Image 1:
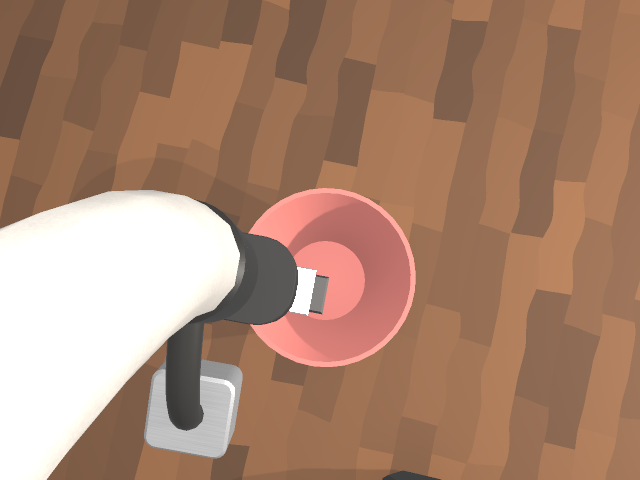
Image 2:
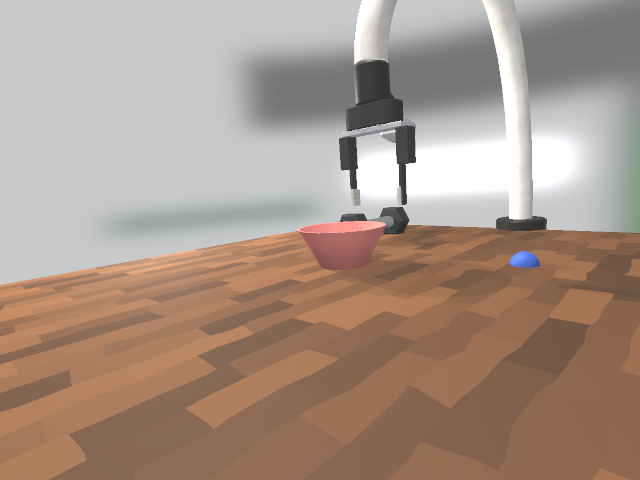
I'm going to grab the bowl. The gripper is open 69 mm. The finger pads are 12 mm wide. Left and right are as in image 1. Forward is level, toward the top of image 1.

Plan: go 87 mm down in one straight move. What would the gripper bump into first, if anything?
The bowl
